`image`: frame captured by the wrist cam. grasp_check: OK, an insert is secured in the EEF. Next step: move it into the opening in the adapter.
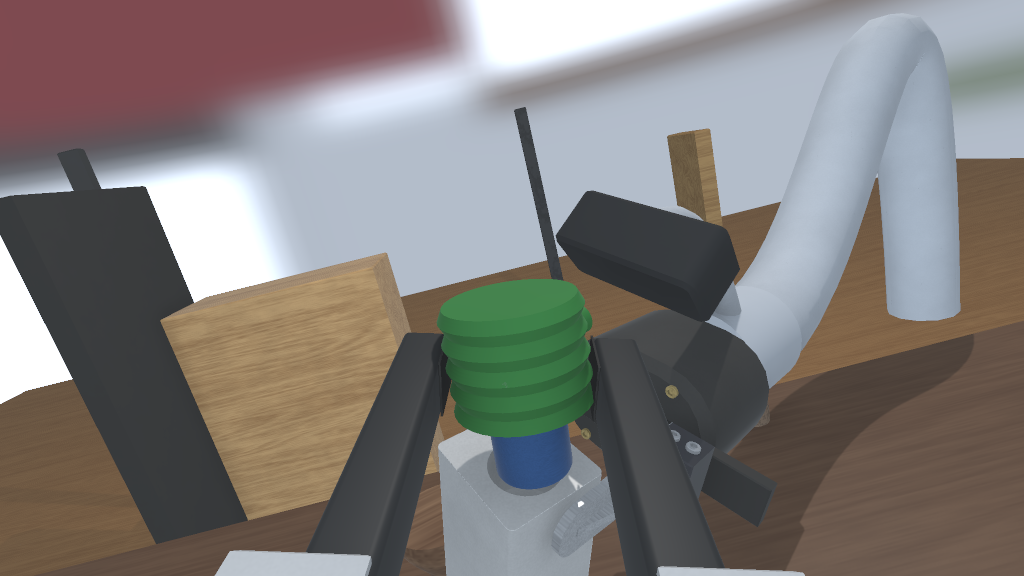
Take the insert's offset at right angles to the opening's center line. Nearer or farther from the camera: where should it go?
farther

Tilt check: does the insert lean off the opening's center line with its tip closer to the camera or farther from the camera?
closer

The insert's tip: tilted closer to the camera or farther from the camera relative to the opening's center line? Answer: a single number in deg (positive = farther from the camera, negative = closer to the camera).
-11.3

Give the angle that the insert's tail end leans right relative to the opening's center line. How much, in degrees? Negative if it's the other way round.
-10.2

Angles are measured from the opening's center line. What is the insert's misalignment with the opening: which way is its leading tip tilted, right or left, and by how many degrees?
Right, 10.2 degrees

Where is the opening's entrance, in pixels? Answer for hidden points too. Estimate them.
(525, 465)

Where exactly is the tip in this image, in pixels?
(534, 465)

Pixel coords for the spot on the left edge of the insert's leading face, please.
(499, 469)

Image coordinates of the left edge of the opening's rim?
(487, 462)

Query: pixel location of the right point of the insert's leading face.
(571, 462)

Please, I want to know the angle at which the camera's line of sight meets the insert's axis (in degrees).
56.0 degrees

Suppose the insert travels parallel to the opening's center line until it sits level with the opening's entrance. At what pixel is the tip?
(534, 473)

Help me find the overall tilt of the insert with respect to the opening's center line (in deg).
15.1 degrees
